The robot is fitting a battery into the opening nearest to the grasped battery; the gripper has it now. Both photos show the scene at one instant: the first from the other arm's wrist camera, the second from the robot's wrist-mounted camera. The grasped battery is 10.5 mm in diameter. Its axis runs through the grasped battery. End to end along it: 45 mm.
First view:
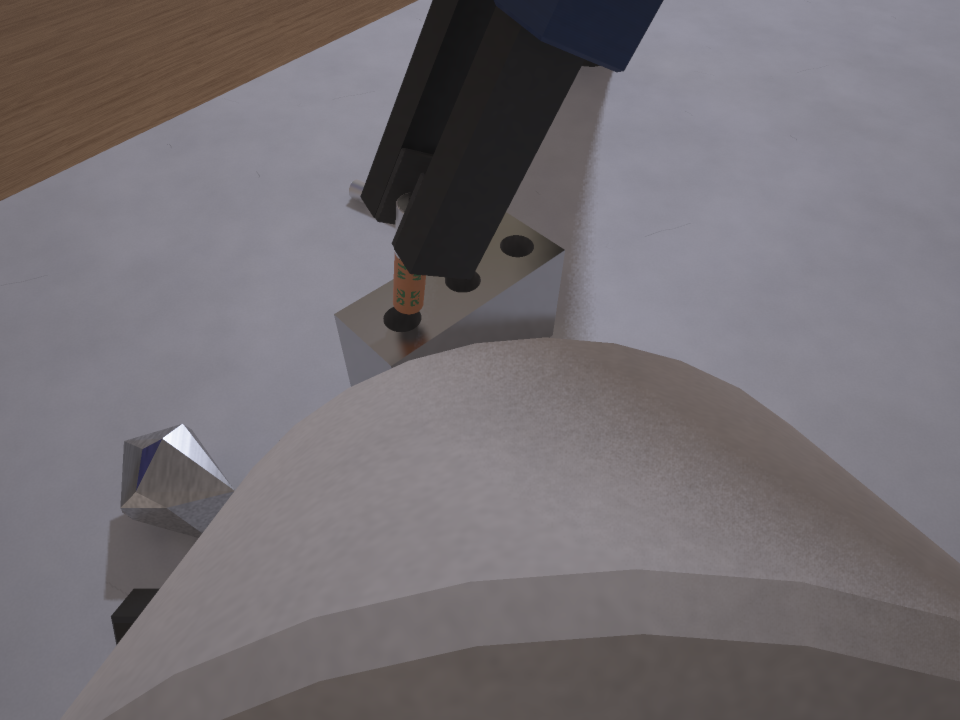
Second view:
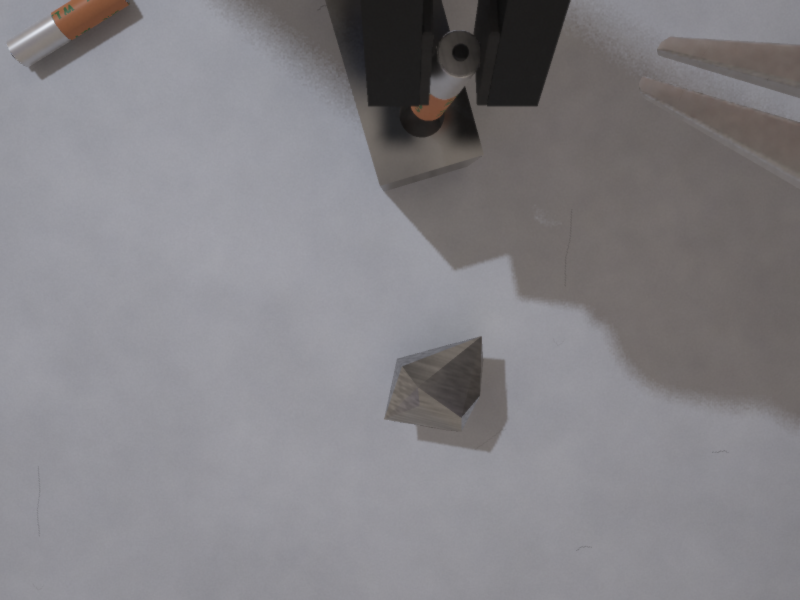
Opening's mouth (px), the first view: [402, 318]
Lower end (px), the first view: [408, 303]
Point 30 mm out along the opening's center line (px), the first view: [394, 252]
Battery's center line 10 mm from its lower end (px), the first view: [409, 283]
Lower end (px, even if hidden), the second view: [428, 102]
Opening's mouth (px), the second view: [421, 114]
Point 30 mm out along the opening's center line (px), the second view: [425, 96]
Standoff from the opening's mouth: 7.8 mm
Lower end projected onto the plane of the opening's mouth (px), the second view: [427, 106]
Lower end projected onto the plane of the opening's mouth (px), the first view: [409, 318]
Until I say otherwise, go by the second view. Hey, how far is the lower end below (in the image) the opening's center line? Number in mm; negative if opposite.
-2.2
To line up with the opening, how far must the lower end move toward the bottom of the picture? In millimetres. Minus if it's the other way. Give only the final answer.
2.2
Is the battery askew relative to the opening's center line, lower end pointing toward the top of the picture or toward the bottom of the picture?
Down
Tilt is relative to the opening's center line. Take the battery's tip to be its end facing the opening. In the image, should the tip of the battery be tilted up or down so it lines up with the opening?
up
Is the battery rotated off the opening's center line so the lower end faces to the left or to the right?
Left
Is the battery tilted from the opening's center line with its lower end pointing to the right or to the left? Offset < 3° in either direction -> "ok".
Left
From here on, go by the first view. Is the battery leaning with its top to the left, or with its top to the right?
Top to the right
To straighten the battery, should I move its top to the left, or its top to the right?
Top to the left
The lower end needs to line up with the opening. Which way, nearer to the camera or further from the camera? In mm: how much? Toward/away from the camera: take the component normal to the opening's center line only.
0.7 mm further
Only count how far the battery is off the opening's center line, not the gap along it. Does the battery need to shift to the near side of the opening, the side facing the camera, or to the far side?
far
